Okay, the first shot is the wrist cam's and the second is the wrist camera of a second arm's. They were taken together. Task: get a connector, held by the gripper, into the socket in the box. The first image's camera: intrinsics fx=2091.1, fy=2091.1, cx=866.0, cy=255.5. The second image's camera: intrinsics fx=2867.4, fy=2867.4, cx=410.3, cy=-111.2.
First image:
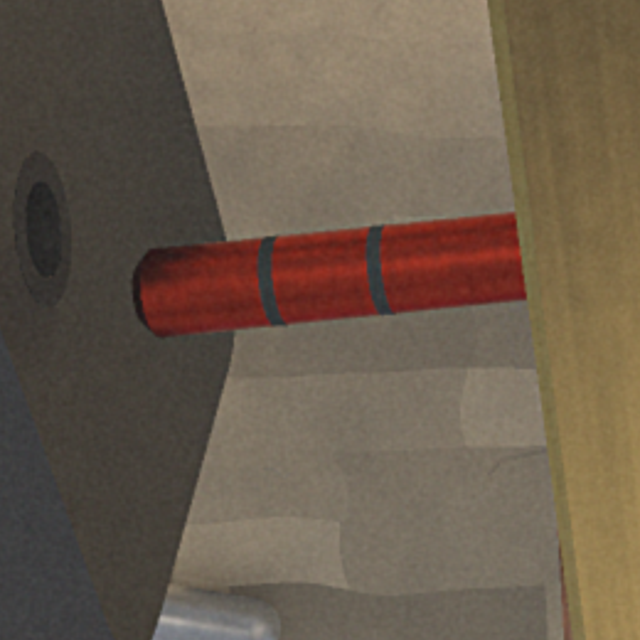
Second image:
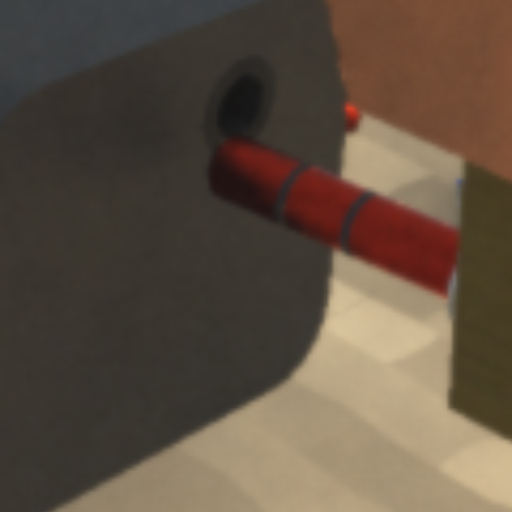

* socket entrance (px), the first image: [43, 229]
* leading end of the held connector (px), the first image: [143, 294]
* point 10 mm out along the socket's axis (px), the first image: [193, 220]
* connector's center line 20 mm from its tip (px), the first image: [427, 265]
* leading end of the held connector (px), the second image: [222, 162]
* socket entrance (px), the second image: [239, 106]
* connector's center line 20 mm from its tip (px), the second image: [391, 236]
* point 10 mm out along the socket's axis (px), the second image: [318, 142]
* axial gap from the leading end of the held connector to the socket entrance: 5 mm
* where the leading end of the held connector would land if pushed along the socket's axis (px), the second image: [187, 146]
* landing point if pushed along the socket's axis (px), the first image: [78, 298]
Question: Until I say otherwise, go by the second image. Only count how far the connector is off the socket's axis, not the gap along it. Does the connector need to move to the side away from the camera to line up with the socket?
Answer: Yes
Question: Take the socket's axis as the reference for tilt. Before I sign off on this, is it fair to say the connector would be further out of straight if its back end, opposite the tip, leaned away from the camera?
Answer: Yes
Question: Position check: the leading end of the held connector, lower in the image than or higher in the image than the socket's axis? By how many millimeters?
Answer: lower, 6 mm
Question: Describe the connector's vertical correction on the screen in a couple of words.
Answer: Move it up
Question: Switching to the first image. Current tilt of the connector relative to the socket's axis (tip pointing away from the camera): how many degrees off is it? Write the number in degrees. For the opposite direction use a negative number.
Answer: 1
